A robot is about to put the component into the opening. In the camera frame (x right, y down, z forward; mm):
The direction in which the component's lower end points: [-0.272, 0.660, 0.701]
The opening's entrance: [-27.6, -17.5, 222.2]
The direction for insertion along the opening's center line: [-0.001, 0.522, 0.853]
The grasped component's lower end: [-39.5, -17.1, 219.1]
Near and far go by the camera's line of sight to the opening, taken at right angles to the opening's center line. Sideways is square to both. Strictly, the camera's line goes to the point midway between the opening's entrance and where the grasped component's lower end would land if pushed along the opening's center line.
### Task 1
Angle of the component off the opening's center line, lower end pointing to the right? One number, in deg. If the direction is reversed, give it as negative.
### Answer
-18
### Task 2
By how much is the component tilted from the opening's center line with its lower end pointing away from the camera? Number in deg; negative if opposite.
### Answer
-7
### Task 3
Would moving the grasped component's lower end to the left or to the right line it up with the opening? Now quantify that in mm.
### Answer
right, 12 mm
